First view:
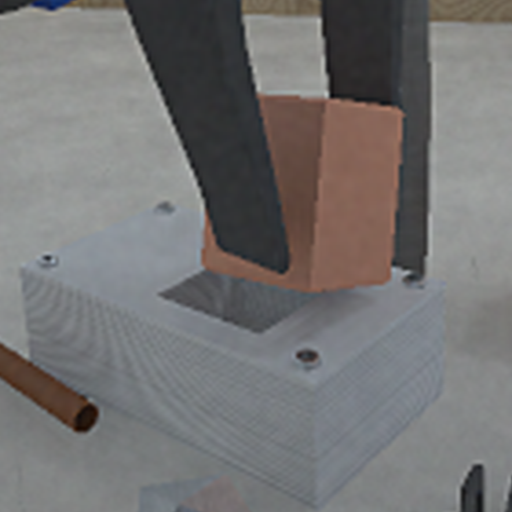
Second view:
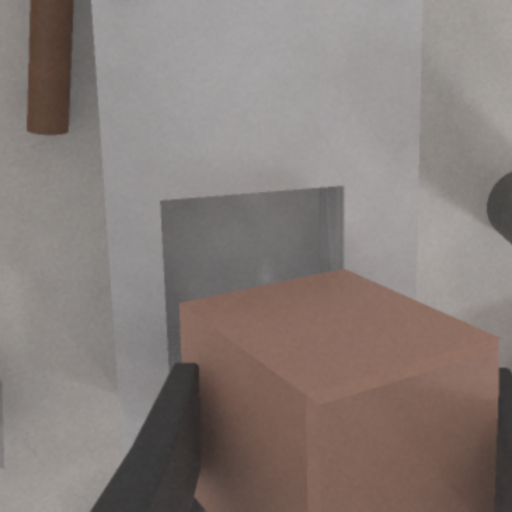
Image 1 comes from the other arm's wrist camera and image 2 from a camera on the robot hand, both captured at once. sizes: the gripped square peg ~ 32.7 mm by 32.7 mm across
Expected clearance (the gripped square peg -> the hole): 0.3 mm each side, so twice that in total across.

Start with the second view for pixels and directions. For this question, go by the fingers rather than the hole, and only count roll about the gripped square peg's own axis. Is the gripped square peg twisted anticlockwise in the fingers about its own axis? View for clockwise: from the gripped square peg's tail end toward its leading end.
Yes

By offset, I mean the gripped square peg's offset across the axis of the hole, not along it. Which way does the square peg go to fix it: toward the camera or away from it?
Toward the camera, 14.0 mm.

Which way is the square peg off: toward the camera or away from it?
Away from the camera, 14.0 mm.

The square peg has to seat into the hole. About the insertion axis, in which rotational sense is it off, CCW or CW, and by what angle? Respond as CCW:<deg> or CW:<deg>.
CW:2

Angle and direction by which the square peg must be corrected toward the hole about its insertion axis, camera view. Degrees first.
2° counterclockwise

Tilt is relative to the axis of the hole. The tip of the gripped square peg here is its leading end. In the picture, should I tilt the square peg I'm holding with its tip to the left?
No

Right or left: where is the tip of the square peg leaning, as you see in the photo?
left
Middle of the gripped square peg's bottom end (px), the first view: [295, 277]
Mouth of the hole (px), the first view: [249, 288]
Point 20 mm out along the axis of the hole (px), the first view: [246, 214]
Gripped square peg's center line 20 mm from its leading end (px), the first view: [302, 194]
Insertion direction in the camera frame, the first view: [0.05, 0.97, 0.24]
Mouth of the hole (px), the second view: [257, 279]
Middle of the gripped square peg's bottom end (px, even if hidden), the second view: [265, 370]
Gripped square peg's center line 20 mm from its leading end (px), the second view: [325, 414]
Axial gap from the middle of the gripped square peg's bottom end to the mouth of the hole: 7.0 mm
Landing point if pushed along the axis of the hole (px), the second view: [259, 352]
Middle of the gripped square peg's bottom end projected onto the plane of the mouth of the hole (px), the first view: [296, 303]

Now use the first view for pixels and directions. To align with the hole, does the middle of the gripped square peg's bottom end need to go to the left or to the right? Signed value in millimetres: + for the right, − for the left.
-11.5

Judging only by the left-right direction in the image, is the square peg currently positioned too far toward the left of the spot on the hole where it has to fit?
No

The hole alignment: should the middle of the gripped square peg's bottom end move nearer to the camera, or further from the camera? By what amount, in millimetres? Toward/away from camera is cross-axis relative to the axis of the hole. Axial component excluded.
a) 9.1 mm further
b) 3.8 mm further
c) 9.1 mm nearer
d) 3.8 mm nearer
a

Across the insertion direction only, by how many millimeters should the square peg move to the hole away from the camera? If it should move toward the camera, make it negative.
+9.1 mm
